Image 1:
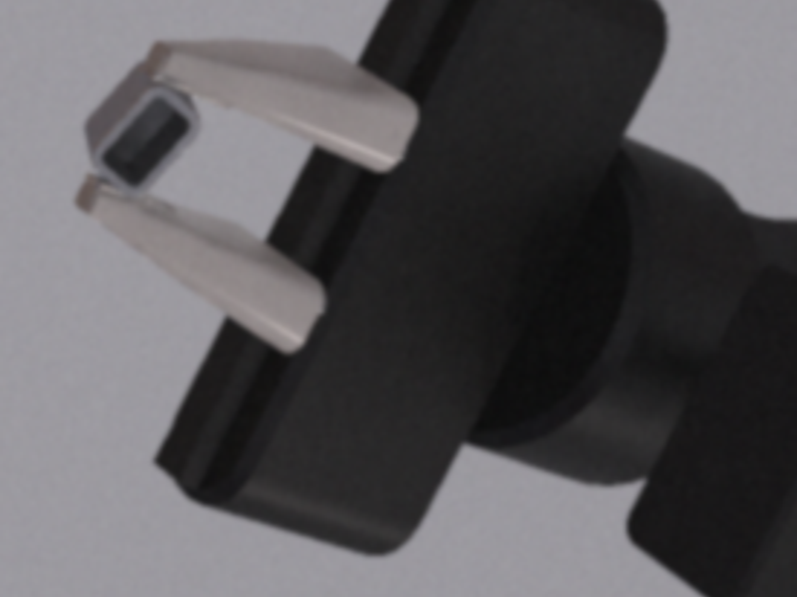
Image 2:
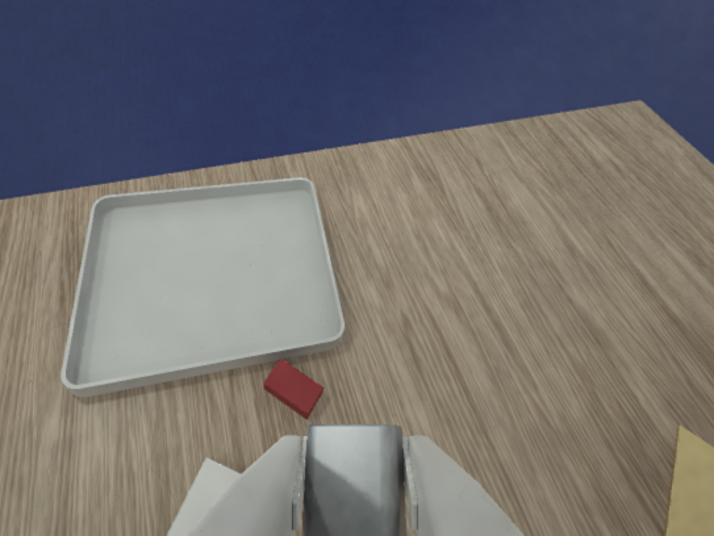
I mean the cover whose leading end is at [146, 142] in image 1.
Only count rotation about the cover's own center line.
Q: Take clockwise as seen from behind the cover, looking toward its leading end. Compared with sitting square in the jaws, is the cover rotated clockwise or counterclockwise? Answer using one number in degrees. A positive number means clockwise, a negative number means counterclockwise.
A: -15
